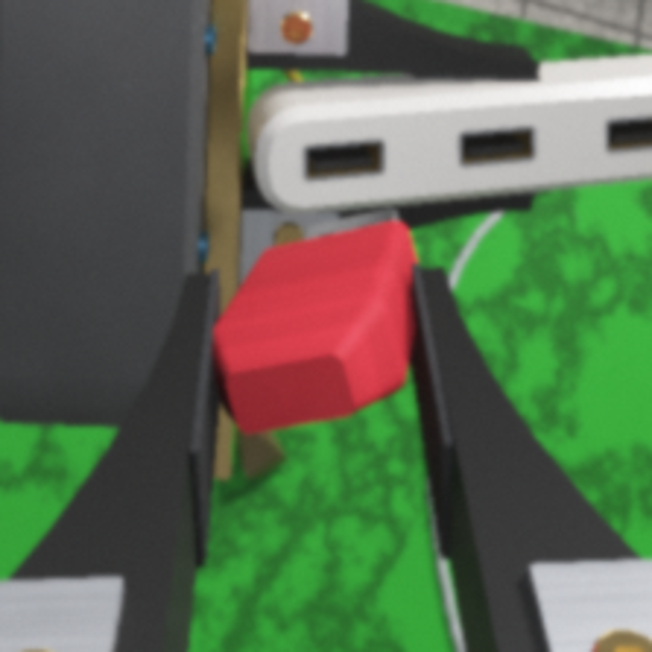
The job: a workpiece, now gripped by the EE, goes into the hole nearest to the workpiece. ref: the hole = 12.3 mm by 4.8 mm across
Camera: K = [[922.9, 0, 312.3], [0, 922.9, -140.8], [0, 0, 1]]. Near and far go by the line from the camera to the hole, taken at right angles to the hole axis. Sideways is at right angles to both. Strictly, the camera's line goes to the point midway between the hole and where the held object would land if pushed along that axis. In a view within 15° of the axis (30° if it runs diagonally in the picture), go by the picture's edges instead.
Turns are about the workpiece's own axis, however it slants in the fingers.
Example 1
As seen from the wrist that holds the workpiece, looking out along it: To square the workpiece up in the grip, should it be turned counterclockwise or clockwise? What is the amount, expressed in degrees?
clockwise, 15°

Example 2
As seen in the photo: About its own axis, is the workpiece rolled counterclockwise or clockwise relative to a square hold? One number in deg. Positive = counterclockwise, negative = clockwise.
15

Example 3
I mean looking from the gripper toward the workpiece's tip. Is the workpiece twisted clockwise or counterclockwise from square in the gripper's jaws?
counterclockwise
